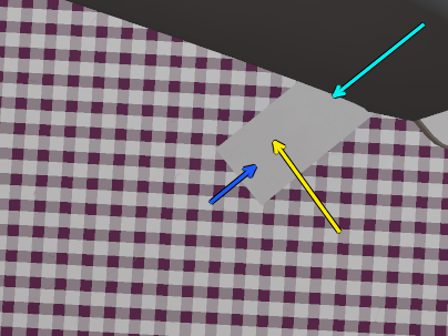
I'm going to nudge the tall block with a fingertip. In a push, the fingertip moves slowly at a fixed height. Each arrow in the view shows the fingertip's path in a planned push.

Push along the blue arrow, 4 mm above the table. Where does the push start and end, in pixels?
From (211, 201) to (254, 167)

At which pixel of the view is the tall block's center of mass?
(297, 130)

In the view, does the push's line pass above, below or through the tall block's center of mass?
Through it

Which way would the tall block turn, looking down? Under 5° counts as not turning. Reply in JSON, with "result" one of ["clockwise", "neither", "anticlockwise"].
{"result": "neither"}
